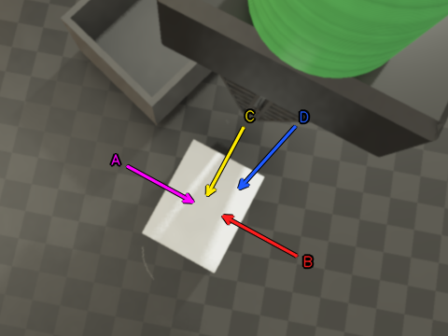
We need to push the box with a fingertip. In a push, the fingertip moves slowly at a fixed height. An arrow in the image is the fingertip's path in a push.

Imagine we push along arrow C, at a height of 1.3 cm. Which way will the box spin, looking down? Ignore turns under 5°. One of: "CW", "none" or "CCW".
none
